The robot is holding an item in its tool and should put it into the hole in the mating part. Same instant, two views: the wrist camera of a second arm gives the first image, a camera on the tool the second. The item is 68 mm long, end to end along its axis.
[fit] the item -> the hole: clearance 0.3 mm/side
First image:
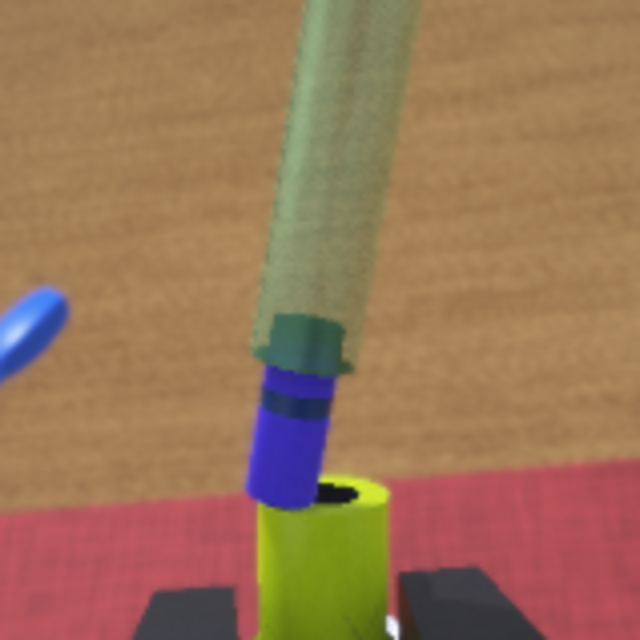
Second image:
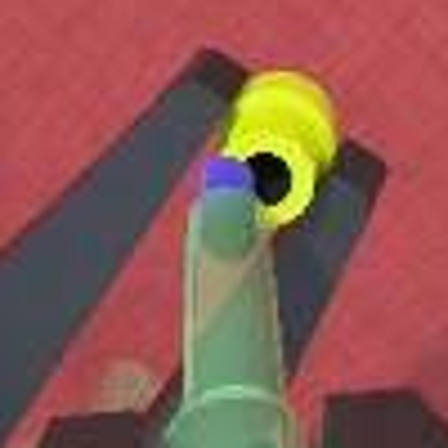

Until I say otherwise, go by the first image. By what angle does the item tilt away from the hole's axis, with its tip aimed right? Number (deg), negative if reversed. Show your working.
Tip at (280, 496)
30 mm back along its center line: (343, 118)
If it were straight, that would be at (275, 112)
The difference has a component of 68.7 px right
At about 13.34 px/mm, that's 68.7 / 13.34 = 5.1 mm
Its tail end leans asin(5.1 / 30) = 10° that way, so its tip points left
Answer: -10

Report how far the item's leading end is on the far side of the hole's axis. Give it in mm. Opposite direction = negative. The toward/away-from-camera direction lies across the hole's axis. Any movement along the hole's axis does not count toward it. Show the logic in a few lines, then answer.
The first image: tip at (280, 496), hole at (322, 494)
The second image: tip at (226, 179), hole at (265, 179)
Let g be the gap along the axis, d the offset away from the first image's camera, and s the offset to the right in the first image
s ≈ -3.4 mm
In the first image it looks -0.1 mm out along the axis: 0.96 g + 0.29 d = -0.1
In the second image it looks 1.1 mm out along the axis: 0.3 g - 0.9 d + 0.33 s = 1.1
Solving: g = 0.6 mm, d = -2.3 mm
Answer: -2.3

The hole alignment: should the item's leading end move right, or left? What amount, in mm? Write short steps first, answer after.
Tip at (280, 496), hole at (322, 494)
Gap along the axis ≈ 0.6 mm
Pushed straight in, it lands at (280, 503)
Its miss has a component of 42.4 px left
Scale that way ≈ 12.53 px/mm
Offset = 42.4 / 12.53 = 3.4 mm
Answer: right, 3.4 mm

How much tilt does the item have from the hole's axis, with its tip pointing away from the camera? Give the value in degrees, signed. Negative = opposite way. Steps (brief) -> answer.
If it were straight, the item would be seen about 73° from end-on
It's seen about 71° from end-on
Its tail end leans 73 - 71 = 2° towards the camera, so its tip points away from the camera
Answer: 2
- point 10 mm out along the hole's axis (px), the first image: (321, 373)
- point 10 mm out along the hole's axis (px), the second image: (256, 207)
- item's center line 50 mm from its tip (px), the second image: (235, 435)
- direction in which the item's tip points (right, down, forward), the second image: [-0.02, -0.35, 0.94]
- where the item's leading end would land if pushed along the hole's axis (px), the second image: (227, 177)
